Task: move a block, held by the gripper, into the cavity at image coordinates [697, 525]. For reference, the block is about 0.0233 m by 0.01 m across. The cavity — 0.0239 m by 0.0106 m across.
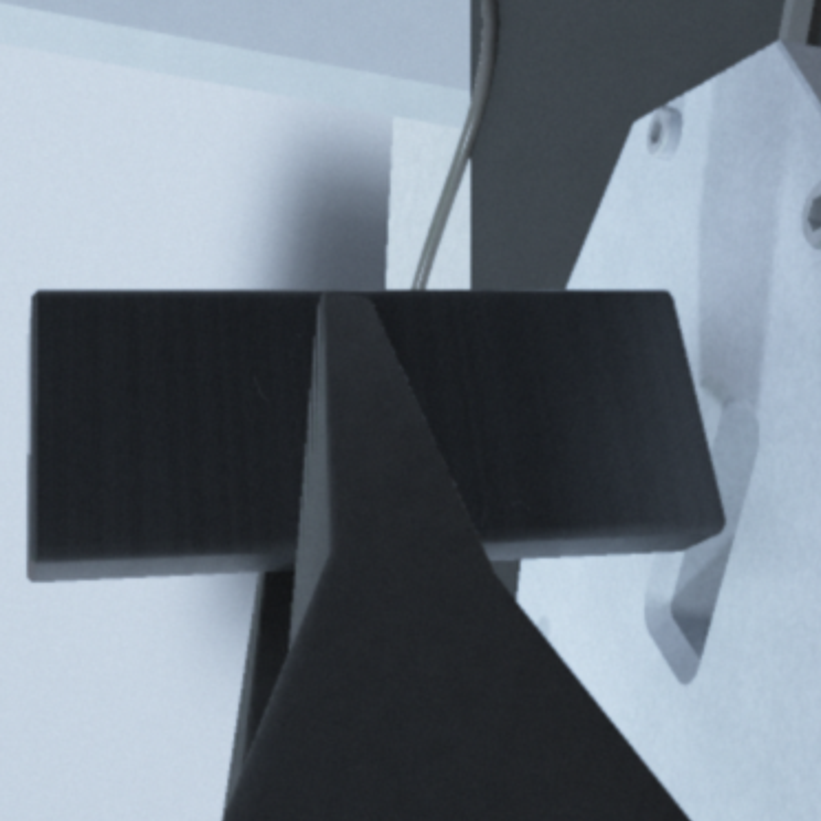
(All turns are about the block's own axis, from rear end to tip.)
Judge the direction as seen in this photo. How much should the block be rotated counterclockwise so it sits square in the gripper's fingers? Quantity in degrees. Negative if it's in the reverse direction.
31
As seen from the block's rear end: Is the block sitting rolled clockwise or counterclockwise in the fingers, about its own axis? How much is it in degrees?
Clockwise, 31°
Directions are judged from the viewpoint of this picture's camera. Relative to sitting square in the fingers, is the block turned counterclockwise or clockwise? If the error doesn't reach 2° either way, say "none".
Clockwise
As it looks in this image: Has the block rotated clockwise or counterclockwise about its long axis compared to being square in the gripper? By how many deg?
Clockwise, 31°
